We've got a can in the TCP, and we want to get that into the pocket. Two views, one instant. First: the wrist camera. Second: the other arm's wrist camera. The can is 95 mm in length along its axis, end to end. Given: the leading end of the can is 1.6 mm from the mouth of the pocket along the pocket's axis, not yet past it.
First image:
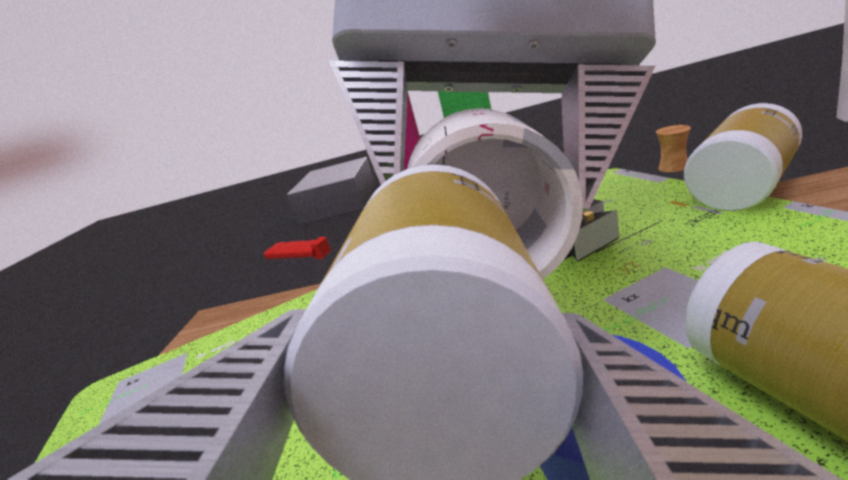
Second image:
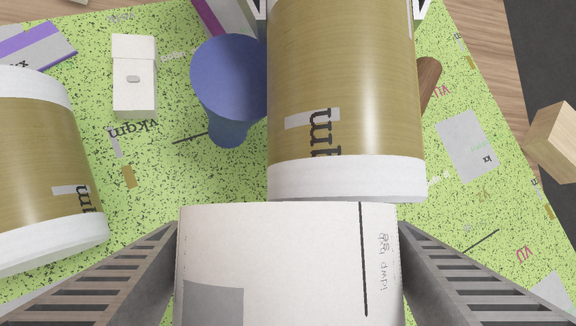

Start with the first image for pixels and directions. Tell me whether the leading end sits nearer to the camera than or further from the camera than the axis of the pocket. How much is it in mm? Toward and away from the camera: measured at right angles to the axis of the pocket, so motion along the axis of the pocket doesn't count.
further, 4.4 mm
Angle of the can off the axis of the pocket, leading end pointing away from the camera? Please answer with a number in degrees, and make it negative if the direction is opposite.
+2
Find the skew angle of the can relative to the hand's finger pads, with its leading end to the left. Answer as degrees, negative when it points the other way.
0
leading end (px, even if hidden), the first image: (433, 237)
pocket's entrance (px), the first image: (489, 217)
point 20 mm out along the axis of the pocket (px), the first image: (495, 235)
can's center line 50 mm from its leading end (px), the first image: (433, 294)
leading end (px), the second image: (343, 204)
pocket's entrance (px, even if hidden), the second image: (287, 207)
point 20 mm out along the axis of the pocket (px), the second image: (286, 154)
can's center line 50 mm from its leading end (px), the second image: (338, 84)
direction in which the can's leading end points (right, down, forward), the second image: [0.01, 0.99, -0.15]
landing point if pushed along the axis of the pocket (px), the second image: (344, 208)
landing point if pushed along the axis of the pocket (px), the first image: (433, 236)
